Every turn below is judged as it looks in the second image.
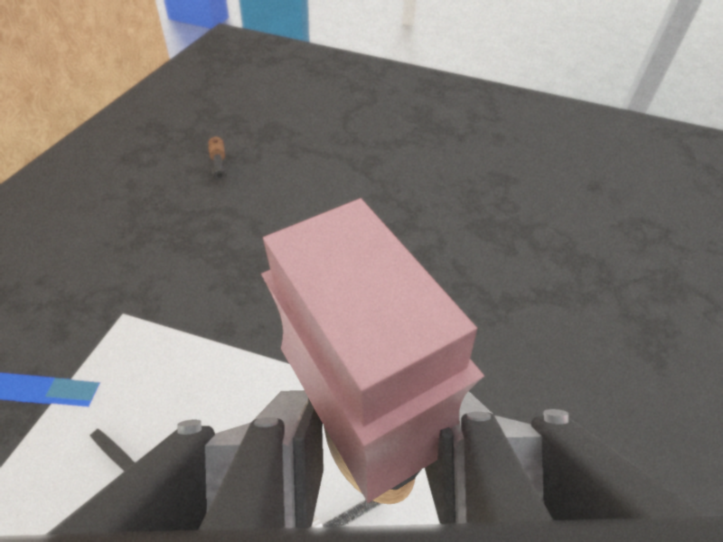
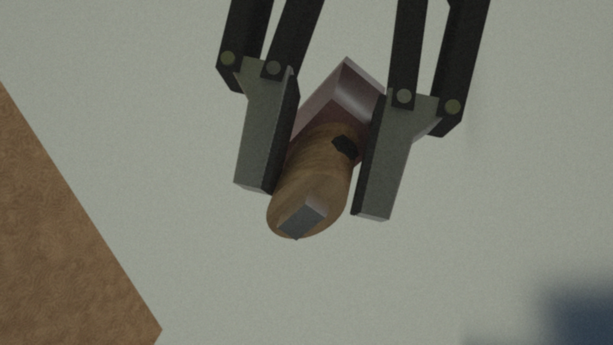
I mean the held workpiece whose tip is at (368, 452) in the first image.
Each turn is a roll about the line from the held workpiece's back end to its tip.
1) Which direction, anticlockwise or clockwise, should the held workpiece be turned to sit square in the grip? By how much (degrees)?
anticlockwise, 29°
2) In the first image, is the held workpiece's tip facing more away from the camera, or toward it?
away
